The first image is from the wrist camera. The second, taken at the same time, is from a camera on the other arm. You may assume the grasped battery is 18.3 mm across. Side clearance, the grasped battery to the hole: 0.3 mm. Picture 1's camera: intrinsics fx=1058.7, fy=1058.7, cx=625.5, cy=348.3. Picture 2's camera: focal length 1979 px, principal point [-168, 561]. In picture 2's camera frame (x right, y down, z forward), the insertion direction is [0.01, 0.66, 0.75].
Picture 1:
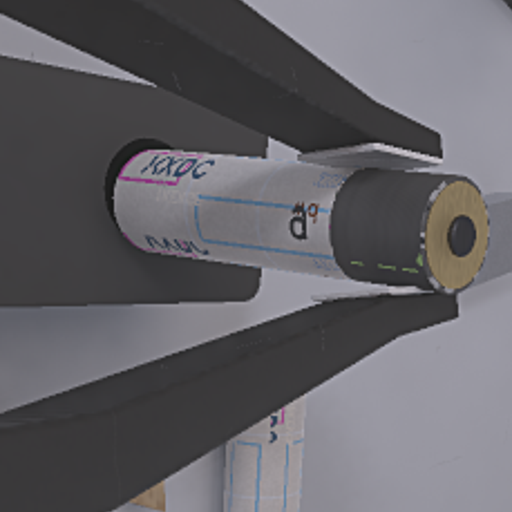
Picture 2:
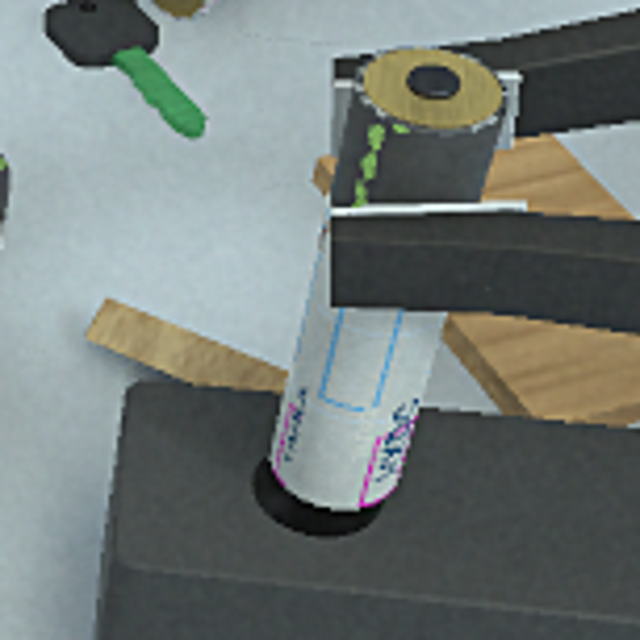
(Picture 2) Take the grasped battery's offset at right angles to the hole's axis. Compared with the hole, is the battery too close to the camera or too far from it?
Too far
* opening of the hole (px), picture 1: [149, 191]
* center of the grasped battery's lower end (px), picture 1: [156, 201]
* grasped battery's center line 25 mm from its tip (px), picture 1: [261, 213]
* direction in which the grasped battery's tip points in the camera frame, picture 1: [-0.90, -0.14, 0.42]
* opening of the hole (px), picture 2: [317, 489]
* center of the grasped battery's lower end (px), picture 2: [333, 465]
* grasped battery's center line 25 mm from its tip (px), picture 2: [367, 336]
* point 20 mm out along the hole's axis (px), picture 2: [343, 391]
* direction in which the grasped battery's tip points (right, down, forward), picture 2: [0.00, 0.67, 0.74]
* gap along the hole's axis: 3.6 mm
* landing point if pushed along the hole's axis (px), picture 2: [329, 483]
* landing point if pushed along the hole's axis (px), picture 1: [141, 199]
